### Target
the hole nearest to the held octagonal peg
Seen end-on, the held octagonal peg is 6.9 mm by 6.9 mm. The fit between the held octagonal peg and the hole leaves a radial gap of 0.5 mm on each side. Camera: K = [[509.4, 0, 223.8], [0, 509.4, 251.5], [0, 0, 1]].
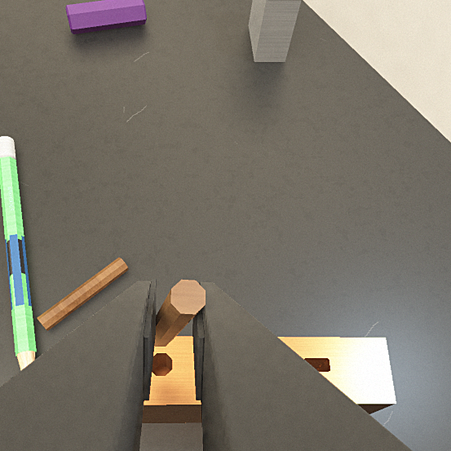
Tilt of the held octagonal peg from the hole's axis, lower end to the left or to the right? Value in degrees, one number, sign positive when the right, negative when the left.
-8
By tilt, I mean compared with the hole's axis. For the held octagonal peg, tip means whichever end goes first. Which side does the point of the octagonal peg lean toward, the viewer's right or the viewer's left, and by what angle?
The viewer's left, 8°
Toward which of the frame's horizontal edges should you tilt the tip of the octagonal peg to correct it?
Toward the bottom edge
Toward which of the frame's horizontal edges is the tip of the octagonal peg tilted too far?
Toward the top edge
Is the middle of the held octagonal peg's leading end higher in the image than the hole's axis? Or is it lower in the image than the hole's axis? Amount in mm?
Lower, 1 mm
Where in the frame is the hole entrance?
(161, 364)
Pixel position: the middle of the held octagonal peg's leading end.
(160, 334)
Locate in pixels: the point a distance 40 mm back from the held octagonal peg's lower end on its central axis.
(183, 302)
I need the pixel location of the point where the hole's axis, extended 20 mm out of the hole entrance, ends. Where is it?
(160, 349)
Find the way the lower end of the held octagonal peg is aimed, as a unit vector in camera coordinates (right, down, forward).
[-0.24, 0.31, 0.92]
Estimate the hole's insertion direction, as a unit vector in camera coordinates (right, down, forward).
[-0.09, 0.43, 0.90]
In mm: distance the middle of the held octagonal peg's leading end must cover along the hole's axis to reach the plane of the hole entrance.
Unclear when looking along the axis: roughly 22 to 42 mm. A look from the side would settle it.
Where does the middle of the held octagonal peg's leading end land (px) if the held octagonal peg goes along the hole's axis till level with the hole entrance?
(162, 366)
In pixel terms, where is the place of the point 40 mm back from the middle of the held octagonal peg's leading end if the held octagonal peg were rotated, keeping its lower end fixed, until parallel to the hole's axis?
(157, 280)
